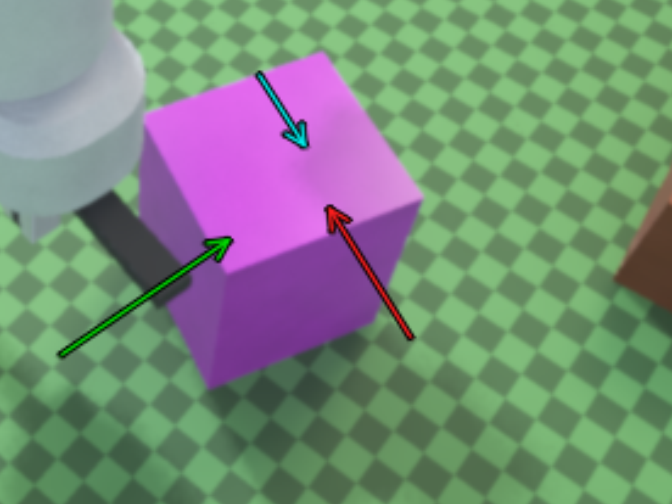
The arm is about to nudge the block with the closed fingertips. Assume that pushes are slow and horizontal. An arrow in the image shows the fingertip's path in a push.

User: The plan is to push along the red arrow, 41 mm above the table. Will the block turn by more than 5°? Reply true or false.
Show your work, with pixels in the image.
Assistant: The push goes from (410, 337) to (329, 209).
In the image, it goes mostly up.
The center of mass is at (264, 225). Projected to the push's height, it's at (265, 220).
The push's line passes right of the center of mass.
Pushing up, right of the center of mass, turns it counterclockwise.
Answer: true
